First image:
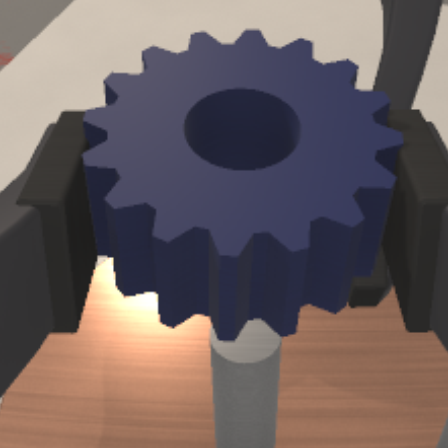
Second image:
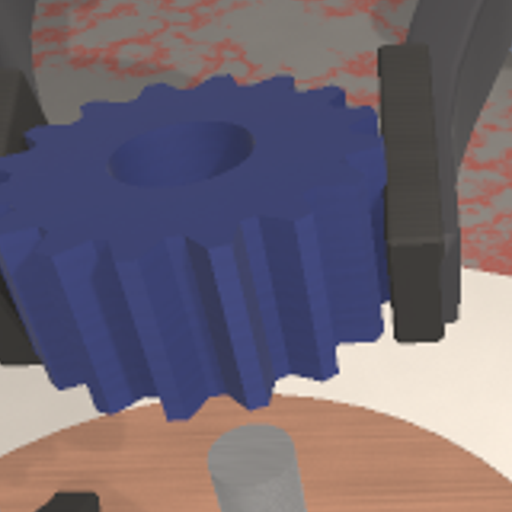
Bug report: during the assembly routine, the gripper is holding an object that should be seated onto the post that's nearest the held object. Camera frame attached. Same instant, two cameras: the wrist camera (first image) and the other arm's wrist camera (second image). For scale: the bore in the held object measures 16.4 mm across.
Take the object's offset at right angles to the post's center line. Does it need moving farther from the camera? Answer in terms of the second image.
Yes.

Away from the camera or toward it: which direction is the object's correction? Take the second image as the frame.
Away from the camera.

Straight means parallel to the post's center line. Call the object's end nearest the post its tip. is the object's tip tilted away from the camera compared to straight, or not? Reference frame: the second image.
no

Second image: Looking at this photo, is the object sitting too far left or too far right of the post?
It's sitting too far right.

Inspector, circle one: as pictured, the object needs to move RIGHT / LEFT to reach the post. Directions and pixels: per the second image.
Left
